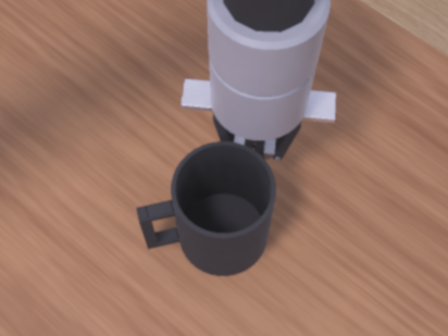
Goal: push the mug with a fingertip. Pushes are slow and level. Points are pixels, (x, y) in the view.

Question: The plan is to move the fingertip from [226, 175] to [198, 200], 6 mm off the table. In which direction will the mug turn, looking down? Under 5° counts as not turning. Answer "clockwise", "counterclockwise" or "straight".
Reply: counterclockwise
